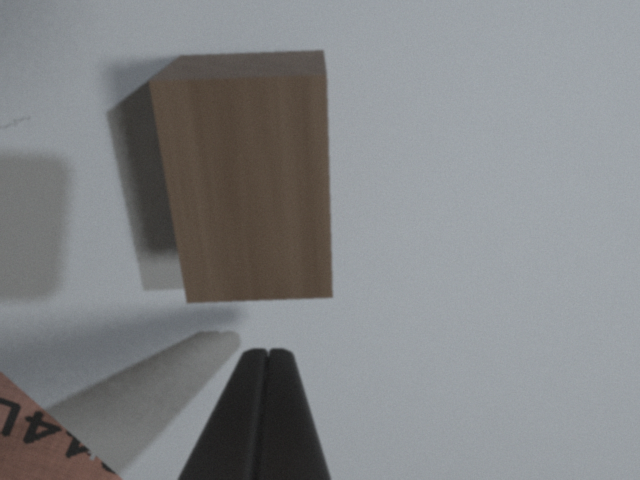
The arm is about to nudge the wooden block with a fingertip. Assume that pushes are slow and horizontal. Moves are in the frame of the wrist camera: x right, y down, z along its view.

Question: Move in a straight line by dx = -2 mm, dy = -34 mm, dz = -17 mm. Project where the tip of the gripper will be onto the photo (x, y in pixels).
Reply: (253, 224)

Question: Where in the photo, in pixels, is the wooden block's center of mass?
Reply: (255, 175)

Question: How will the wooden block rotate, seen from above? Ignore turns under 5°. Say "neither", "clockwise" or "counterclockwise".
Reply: neither

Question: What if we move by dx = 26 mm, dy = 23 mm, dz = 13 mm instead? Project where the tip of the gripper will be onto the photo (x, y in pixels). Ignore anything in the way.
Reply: (364, 426)

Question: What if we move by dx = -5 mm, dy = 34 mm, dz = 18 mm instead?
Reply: (258, 462)

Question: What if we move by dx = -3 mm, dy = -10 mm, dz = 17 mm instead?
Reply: (263, 308)

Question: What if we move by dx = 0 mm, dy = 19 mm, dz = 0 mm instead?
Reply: (266, 428)

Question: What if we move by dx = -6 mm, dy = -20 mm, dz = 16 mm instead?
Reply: (252, 276)

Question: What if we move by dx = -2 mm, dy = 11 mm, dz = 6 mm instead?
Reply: (263, 393)

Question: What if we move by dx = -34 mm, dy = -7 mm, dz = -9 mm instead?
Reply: (125, 335)
